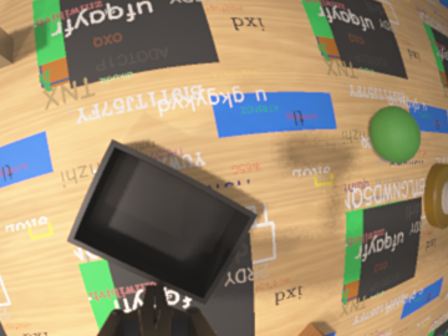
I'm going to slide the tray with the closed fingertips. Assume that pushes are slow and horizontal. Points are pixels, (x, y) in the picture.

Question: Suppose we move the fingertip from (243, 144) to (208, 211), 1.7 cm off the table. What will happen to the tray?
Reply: It slides, and turns clockwise by about 20° (seen from above).
